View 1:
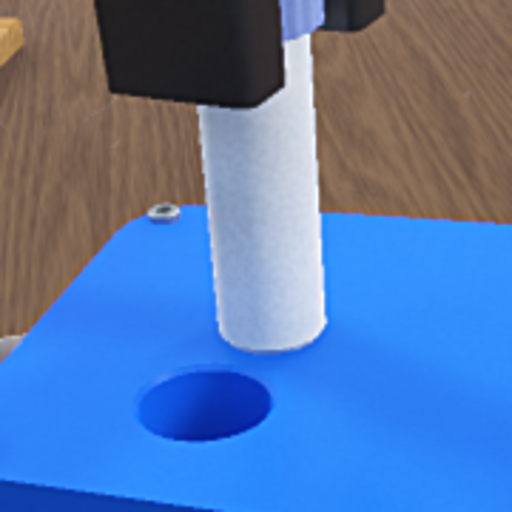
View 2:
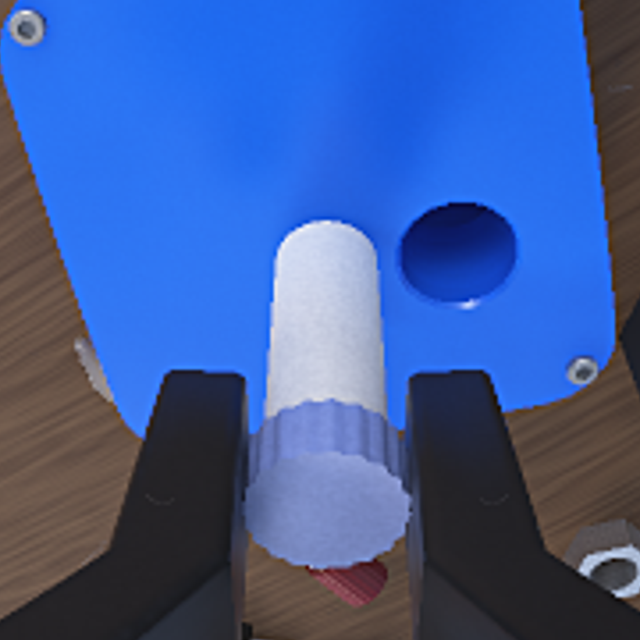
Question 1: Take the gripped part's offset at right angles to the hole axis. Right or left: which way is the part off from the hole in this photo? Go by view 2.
It's off to the left.
